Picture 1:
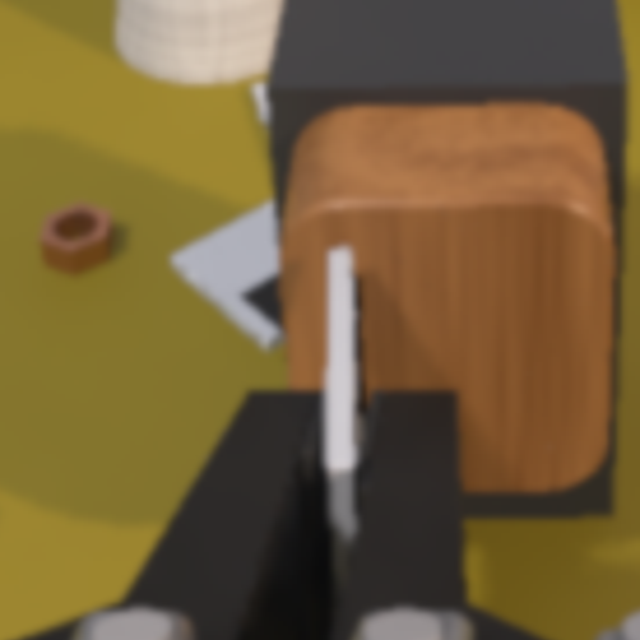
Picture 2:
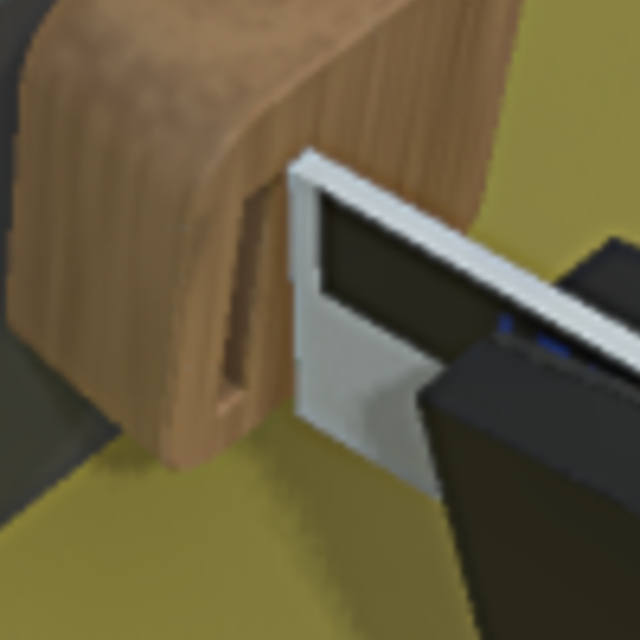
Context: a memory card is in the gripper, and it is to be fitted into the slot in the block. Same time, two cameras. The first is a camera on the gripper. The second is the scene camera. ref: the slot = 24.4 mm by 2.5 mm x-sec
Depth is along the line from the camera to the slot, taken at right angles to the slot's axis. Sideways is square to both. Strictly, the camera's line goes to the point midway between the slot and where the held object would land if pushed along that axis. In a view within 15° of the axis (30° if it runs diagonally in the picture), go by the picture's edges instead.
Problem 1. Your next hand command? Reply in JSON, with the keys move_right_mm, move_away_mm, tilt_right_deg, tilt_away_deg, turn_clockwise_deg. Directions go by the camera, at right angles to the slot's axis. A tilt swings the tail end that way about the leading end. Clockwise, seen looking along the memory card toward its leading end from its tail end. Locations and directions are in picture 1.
{"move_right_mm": 0.9, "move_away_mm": 6.4, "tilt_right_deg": -4, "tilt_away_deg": 9, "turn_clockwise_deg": 0}

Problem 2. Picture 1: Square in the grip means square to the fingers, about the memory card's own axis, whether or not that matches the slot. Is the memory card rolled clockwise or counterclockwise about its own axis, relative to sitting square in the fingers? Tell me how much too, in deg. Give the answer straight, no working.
counterclockwise, 1°

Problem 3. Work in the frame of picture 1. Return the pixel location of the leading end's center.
[344, 354]

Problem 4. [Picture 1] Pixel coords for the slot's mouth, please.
[352, 369]

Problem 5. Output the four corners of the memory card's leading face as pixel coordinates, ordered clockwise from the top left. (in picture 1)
[329, 248], [350, 247], [360, 454], [339, 456]

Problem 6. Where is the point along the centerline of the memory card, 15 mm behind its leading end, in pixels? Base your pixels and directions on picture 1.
[345, 452]

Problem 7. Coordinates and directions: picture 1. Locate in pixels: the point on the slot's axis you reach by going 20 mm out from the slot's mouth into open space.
[337, 528]

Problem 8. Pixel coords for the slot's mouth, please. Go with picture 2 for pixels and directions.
[245, 300]

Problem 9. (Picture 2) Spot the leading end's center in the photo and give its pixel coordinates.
[301, 284]

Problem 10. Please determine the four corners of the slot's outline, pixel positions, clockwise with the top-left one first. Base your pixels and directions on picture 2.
[247, 199], [274, 179], [244, 393], [219, 413]

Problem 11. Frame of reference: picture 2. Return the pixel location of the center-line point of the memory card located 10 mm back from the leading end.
[421, 355]

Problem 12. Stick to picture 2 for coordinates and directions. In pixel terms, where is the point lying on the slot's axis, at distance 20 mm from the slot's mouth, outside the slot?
[463, 485]

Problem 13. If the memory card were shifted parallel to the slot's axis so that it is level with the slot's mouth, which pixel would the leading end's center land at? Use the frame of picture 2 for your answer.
[252, 243]

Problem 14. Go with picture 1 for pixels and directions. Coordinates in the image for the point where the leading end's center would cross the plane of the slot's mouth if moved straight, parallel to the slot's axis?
[348, 321]
